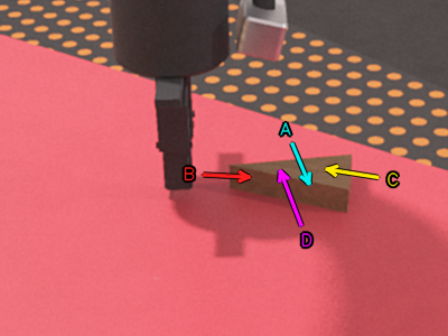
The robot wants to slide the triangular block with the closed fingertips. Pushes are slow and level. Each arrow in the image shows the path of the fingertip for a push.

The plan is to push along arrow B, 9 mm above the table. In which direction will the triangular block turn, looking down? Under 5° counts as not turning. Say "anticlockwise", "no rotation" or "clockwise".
no rotation

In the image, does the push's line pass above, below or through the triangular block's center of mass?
Through it

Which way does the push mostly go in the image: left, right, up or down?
right

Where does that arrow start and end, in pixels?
From [204, 174] to [248, 177]
